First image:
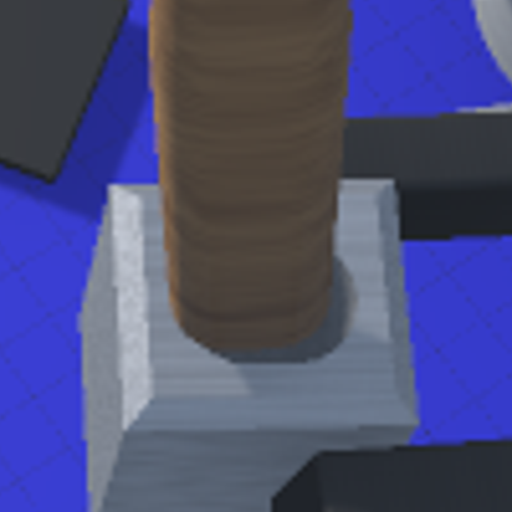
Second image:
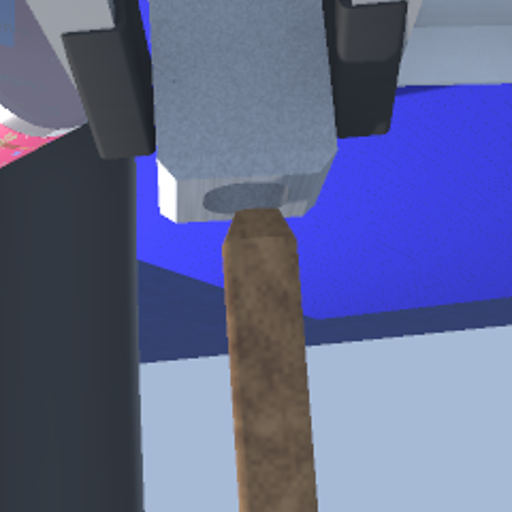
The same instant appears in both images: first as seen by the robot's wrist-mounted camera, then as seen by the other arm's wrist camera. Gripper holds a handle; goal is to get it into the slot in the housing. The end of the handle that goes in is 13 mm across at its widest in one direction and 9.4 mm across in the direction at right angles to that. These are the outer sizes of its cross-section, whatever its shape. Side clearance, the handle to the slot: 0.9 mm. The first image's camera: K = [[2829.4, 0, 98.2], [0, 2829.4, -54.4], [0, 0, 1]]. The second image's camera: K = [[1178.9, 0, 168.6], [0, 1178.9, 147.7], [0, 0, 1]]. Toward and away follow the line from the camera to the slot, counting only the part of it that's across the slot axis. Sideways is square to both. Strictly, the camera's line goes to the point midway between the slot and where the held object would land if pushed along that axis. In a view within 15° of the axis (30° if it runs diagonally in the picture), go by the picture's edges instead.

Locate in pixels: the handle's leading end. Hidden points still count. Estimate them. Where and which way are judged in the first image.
(249, 309)

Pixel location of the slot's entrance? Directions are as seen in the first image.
(269, 299)

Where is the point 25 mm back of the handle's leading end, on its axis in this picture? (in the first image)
(250, 202)

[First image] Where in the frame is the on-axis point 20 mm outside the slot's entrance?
(305, 212)

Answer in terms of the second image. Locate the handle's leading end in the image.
(256, 212)

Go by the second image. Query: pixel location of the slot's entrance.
(246, 198)

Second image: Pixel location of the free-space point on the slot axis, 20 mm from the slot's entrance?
(258, 356)

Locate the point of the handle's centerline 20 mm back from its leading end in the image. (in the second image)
(268, 370)

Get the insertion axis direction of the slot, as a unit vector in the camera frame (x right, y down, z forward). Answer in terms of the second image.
[-0.05, -0.95, 0.32]

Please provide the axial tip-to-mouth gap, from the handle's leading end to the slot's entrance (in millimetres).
1.3

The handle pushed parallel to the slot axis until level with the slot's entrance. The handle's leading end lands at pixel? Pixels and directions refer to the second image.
(255, 202)

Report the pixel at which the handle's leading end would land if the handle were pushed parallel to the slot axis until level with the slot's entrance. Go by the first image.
(247, 314)

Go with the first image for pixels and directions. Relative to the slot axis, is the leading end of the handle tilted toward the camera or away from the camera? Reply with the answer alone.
Away

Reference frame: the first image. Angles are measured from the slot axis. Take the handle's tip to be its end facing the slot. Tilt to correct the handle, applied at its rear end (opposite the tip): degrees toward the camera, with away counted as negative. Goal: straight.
-3°

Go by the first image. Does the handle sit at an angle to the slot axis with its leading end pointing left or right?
Right

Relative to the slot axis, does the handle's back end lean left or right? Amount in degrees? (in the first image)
7° left

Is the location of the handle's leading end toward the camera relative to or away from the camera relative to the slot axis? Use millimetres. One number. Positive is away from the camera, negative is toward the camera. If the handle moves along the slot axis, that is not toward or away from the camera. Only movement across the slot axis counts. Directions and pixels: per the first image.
-1.9

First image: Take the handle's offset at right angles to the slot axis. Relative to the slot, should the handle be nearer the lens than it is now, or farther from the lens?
Farther

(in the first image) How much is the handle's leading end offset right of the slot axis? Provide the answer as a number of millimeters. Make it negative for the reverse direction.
-1.1
